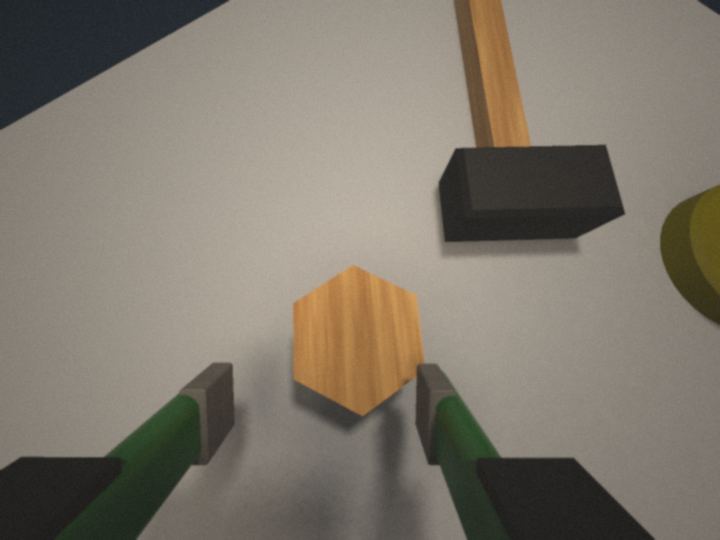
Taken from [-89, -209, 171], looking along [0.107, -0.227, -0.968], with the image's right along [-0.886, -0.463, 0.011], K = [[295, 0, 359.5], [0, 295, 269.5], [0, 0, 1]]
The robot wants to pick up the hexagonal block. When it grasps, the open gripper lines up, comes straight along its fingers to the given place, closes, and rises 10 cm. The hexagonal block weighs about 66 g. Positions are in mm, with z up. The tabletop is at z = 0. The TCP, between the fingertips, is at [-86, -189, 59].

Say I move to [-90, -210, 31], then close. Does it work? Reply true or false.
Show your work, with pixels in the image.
Open fingertips: [290, 343] and [429, 344]
Their height above the table: 31 mm
Way in: clear.
The fingers overlap it by 18 mm from their tips.
Width at the pads: 54 mm
Once gripped, the pads press on it head-on.
Weight: about 66 g
Center of mass: [357, 337]
The pads can hold that.
Answer: true
